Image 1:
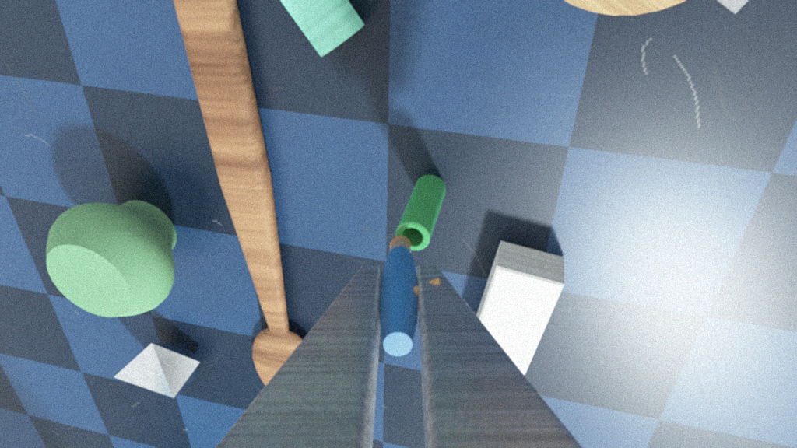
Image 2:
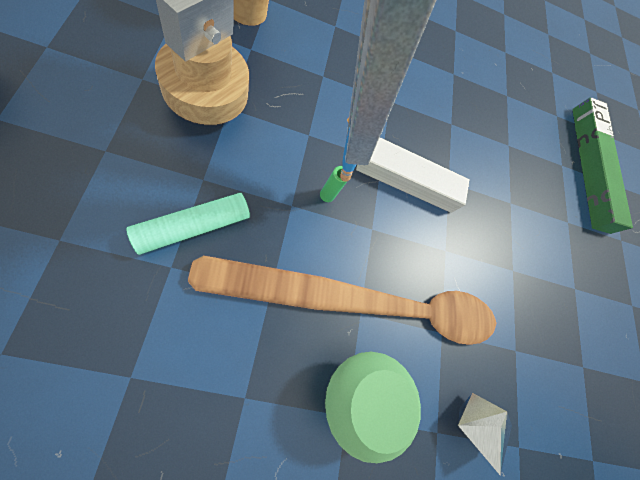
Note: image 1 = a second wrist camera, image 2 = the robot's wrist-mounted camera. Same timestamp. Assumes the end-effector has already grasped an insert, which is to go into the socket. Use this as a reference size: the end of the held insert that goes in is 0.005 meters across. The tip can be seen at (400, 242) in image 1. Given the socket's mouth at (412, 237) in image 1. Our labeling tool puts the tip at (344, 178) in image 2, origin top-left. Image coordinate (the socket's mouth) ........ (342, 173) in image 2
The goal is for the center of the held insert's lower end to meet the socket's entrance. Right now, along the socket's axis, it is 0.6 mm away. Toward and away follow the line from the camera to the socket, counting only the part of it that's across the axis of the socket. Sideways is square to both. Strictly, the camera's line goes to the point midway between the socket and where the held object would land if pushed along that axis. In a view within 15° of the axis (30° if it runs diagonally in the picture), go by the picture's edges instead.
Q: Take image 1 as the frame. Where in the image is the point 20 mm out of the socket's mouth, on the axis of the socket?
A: (392, 290)
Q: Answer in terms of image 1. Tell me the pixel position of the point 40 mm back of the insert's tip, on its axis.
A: (397, 339)
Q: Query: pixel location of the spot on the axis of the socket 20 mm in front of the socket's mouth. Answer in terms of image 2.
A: (358, 149)
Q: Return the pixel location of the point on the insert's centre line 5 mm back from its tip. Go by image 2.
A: (347, 171)
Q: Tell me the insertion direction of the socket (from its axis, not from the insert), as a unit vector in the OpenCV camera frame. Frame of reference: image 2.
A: [-0.24, 0.29, 0.93]
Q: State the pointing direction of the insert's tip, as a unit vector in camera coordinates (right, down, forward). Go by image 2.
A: [-0.10, 0.52, 0.85]
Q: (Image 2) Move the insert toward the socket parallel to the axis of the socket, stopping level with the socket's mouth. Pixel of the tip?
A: (344, 179)
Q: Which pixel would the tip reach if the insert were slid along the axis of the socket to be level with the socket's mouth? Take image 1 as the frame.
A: (401, 240)
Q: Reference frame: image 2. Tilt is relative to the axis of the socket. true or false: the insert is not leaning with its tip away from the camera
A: true
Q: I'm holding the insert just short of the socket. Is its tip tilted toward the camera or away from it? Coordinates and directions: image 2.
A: Toward the camera.
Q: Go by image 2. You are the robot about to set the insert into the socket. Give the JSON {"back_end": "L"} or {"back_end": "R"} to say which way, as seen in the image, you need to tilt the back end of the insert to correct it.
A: {"back_end": "R"}
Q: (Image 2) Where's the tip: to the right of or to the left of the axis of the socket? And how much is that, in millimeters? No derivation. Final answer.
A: right, 2.5 mm
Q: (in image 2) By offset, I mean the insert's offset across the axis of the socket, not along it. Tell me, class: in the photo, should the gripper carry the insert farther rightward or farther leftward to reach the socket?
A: It should carry it farther leftward.
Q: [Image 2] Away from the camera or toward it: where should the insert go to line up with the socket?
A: Away from it
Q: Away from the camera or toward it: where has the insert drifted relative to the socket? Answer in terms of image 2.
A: Toward it
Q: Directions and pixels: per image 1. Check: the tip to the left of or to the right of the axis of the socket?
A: left
